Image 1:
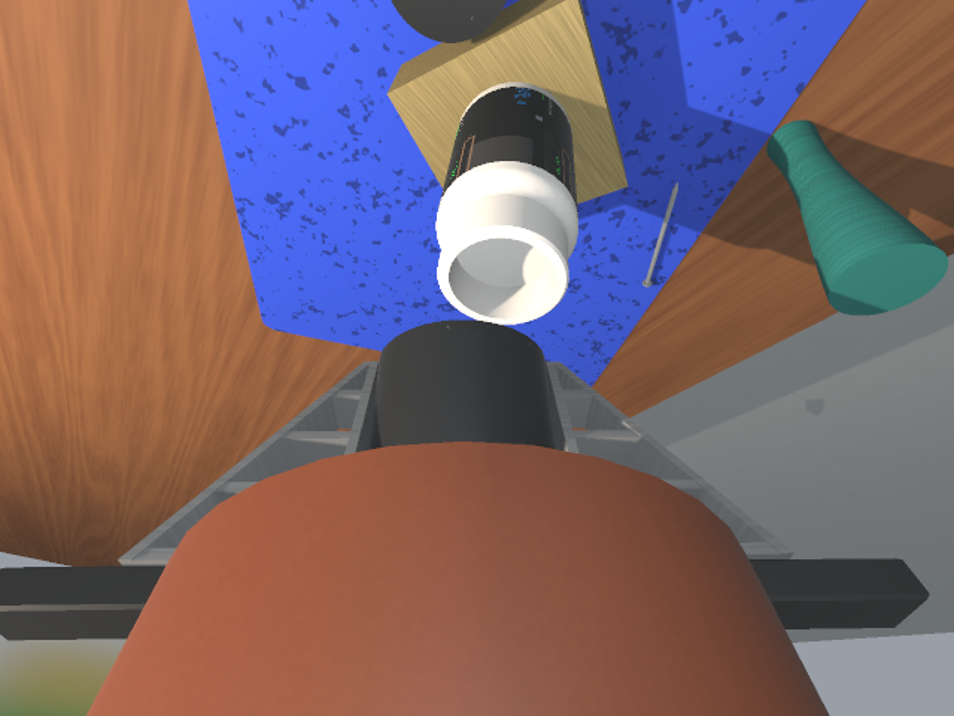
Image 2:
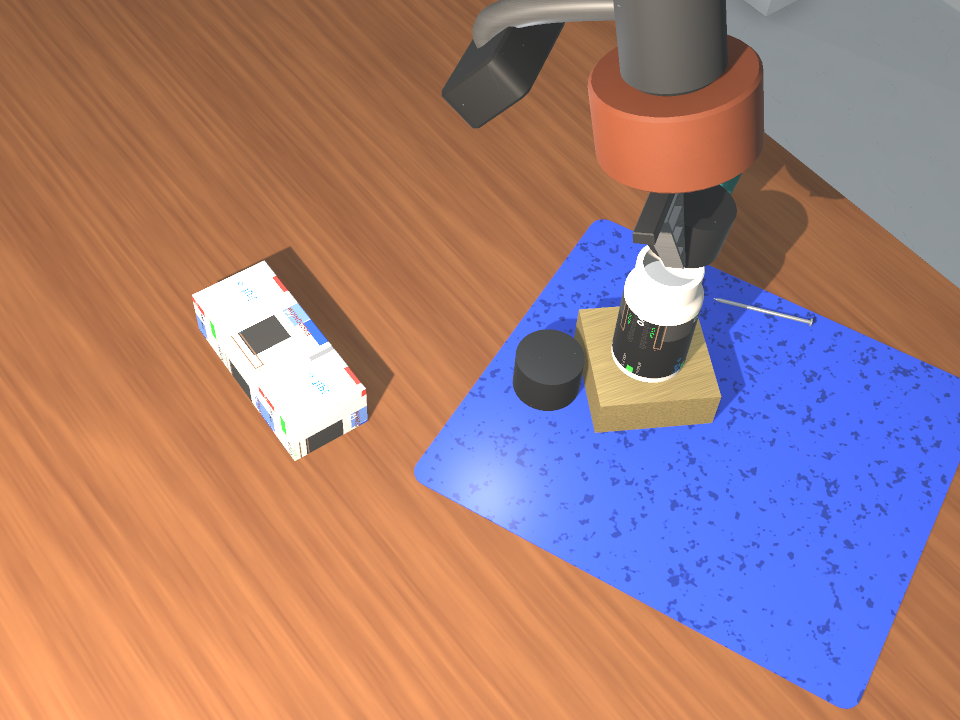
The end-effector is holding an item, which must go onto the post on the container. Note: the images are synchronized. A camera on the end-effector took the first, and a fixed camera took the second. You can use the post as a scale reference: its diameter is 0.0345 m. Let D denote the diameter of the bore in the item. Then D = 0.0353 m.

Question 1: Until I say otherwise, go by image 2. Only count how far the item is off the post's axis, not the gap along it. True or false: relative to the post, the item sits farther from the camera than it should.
False
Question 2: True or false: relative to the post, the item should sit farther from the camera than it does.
True
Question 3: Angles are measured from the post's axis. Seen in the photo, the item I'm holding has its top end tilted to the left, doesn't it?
No
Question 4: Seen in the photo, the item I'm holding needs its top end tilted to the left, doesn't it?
Yes
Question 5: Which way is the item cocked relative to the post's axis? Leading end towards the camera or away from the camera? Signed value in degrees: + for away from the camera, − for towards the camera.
-6
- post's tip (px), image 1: (502, 282)
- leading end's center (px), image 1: (462, 367)
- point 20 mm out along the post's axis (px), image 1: (497, 340)
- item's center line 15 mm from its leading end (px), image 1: (462, 428)
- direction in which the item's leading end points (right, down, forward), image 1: [-0.01, -0.84, 0.55]
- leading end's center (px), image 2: (681, 240)
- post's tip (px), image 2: (671, 264)
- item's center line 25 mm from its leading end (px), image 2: (697, 202)
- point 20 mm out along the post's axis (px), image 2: (677, 238)
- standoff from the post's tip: 27.2 mm
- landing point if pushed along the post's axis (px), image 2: (671, 276)
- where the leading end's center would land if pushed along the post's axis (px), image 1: (473, 286)
